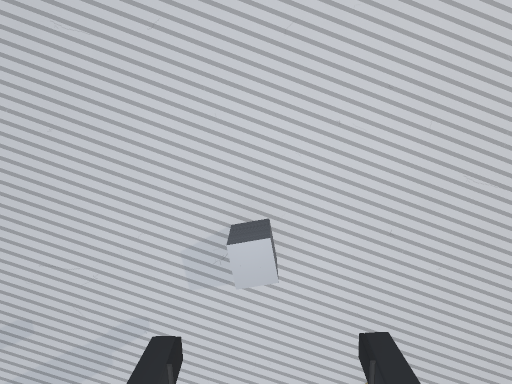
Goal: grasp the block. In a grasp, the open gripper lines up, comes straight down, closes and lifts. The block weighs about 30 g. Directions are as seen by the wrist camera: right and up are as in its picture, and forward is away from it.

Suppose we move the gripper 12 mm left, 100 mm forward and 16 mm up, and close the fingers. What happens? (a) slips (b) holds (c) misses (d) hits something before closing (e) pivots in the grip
b
